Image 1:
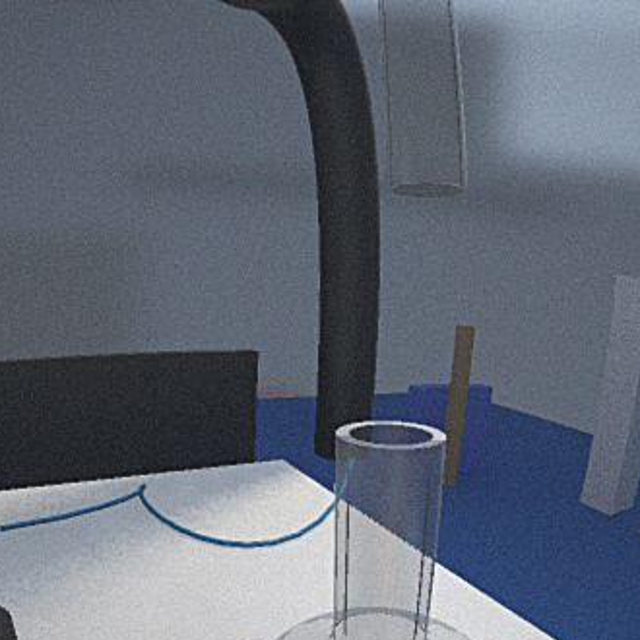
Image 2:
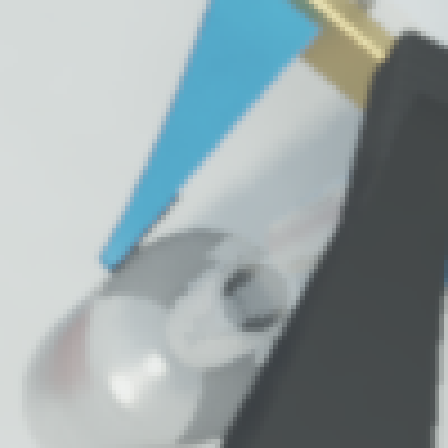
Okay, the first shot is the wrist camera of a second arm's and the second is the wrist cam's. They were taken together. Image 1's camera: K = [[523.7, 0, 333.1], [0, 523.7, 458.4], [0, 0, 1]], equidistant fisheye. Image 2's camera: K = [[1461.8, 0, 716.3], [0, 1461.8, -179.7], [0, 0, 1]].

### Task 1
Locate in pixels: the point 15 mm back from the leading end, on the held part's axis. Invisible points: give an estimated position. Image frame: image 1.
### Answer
(421, 80)

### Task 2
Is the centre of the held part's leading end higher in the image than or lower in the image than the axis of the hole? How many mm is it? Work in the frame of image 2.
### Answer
3 mm higher

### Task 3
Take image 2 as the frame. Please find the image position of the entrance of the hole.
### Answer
(255, 297)

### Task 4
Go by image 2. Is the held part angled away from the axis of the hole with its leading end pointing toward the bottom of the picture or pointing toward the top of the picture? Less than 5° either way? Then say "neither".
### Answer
neither

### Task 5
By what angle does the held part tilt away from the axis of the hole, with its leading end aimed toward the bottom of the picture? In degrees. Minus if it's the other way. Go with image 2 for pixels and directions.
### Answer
-2

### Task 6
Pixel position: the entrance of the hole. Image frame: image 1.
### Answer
(391, 433)

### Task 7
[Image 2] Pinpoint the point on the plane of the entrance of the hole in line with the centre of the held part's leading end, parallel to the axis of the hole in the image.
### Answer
(244, 276)

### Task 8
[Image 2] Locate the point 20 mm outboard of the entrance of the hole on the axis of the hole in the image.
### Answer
(291, 275)

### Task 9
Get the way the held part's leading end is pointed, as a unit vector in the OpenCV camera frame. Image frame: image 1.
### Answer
[0.02, 0.96, 0.28]

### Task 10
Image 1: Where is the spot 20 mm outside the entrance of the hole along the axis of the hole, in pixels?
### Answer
(395, 274)

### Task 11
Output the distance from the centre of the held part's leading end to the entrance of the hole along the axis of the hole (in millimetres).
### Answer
30

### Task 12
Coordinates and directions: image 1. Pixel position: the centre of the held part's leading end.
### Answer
(427, 190)

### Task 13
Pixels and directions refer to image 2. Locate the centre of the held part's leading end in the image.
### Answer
(300, 239)

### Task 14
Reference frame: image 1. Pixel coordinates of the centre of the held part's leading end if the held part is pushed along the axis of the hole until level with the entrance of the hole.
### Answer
(419, 437)

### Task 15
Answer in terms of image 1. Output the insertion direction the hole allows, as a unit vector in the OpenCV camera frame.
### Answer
[-0.01, 0.96, 0.29]

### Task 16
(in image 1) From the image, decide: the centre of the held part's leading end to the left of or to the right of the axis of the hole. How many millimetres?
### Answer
4 mm right

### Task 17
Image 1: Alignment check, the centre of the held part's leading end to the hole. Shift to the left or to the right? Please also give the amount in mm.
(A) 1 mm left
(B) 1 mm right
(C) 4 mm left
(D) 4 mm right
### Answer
C

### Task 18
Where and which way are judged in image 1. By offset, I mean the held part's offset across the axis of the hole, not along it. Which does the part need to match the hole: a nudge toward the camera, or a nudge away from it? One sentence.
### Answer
It needs a nudge away from the camera.

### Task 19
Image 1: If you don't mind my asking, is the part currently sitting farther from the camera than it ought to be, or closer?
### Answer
closer

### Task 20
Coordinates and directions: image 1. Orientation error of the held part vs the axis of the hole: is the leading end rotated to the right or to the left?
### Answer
Right

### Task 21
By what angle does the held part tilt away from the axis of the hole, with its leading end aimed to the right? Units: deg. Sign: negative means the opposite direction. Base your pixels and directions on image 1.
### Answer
2
